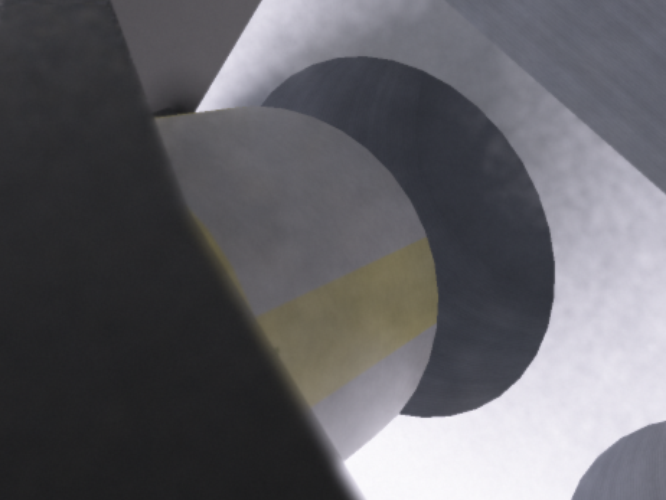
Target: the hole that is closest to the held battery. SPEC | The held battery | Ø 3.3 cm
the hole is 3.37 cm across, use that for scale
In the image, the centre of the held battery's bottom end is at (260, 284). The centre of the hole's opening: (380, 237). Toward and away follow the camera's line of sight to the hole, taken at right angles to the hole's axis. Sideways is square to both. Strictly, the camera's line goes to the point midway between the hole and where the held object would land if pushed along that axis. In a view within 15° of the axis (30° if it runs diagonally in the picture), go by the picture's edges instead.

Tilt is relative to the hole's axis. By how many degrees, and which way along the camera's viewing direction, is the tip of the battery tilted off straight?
19° away from the camera
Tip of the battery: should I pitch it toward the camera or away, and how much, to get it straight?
Toward, 19°
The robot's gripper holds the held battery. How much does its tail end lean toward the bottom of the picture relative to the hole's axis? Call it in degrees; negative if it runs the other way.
-1
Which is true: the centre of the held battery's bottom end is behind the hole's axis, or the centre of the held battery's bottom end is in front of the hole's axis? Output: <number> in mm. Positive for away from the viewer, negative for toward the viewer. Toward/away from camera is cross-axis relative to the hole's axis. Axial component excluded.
9.6
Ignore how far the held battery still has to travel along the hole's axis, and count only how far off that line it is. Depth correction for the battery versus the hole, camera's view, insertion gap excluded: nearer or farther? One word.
nearer
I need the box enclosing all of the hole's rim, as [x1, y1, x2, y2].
[233, 57, 554, 417]
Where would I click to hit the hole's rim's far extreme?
(258, 298)
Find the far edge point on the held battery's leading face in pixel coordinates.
(120, 353)
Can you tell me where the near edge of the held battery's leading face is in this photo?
(415, 208)
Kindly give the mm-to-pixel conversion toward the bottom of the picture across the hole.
11.3
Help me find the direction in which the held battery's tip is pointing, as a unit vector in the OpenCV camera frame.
[0.48, 0.01, 0.88]
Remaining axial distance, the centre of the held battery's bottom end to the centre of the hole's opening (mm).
6.8 mm
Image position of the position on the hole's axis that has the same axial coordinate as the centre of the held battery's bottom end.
(338, 259)
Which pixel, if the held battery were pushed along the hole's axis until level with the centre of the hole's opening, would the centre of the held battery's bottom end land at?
(303, 263)
